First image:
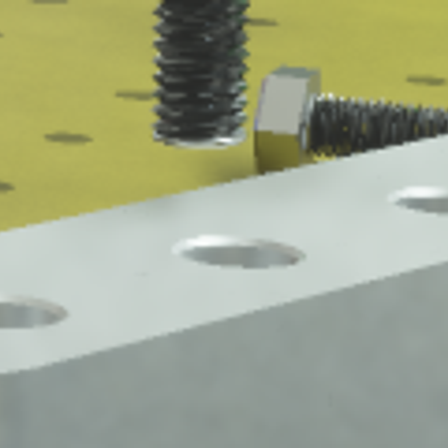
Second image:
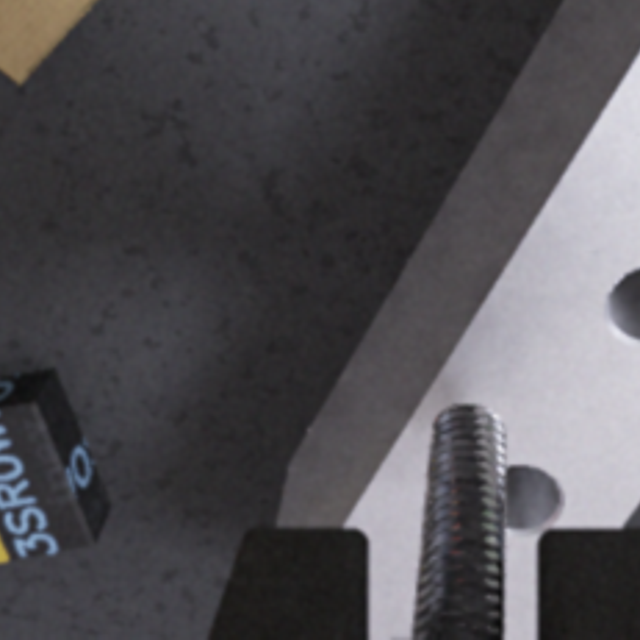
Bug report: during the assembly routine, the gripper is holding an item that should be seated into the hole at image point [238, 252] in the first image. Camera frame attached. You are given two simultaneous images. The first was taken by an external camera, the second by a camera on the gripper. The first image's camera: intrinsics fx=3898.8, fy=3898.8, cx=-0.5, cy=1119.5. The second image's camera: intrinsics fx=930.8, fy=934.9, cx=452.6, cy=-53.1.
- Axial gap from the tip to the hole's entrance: 5.4 mm
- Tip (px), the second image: [468, 431]
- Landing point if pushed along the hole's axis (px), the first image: [194, 206]
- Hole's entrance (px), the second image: [519, 501]
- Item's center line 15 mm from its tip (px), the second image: [462, 563]
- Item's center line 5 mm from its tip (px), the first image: [200, 76]
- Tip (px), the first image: [199, 139]
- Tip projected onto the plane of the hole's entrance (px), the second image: [467, 393]
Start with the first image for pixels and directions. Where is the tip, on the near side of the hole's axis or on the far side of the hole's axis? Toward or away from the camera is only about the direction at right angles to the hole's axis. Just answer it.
Far side
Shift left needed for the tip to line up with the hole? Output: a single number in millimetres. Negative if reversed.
-3.8
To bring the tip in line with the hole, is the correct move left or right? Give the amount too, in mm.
3.8 mm right
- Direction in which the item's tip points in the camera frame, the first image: [0.00, 0.91, 0.42]
